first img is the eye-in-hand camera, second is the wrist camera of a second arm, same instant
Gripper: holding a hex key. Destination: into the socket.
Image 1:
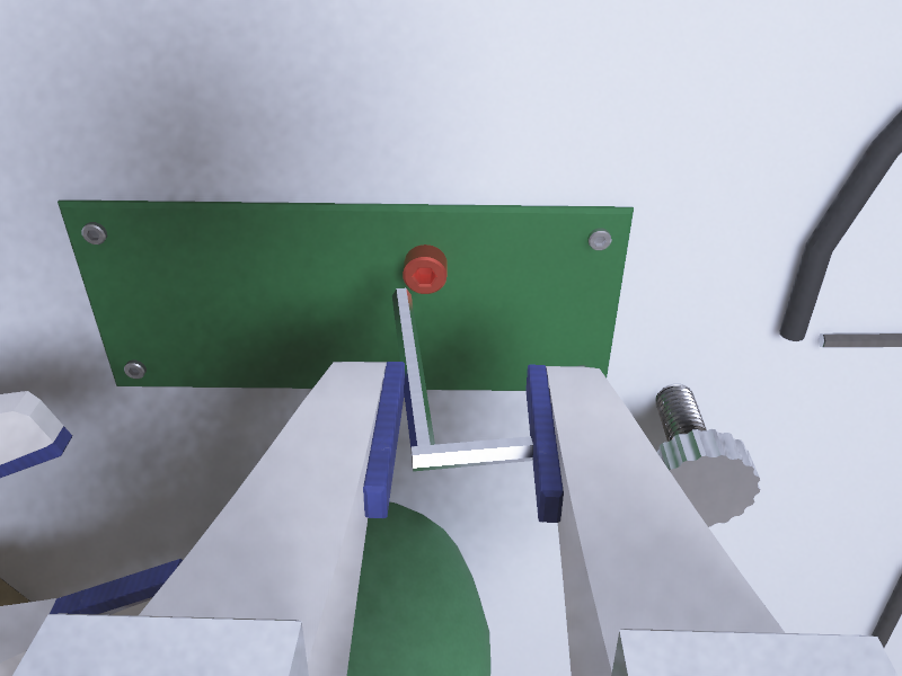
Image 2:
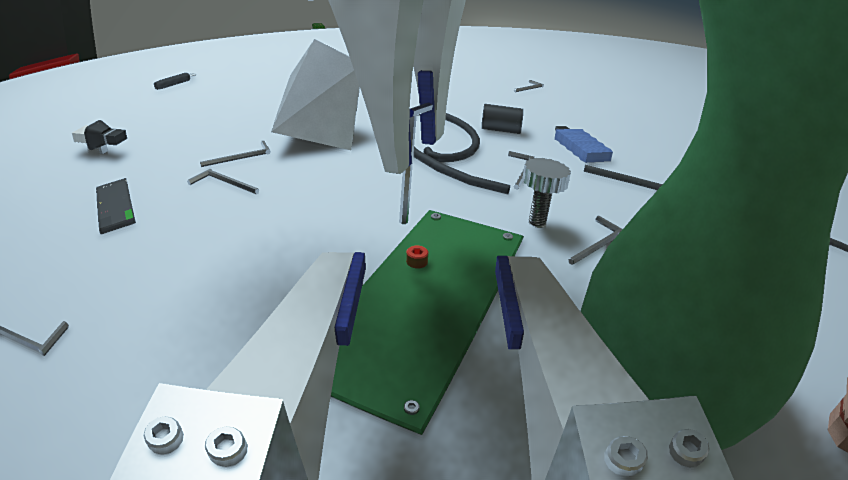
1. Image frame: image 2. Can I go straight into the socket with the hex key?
No. Swing the hex key's tail end 8° towards the camera, pivoting on its tip. Shift the hex key 5.2 mm right and 1.2 mm away from the camera. Then push it straight in.
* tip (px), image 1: (401, 294)
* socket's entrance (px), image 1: (424, 277)
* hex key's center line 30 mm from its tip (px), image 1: (418, 417)
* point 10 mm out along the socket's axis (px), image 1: (422, 309)
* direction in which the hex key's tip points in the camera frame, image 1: [-0.13, -0.56, 0.82]
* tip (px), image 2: (403, 222)
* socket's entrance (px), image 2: (417, 251)
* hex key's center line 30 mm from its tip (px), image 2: (410, 135)
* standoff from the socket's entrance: 12.3 mm
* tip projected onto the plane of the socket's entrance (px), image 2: (402, 252)
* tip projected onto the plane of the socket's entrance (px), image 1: (405, 255)
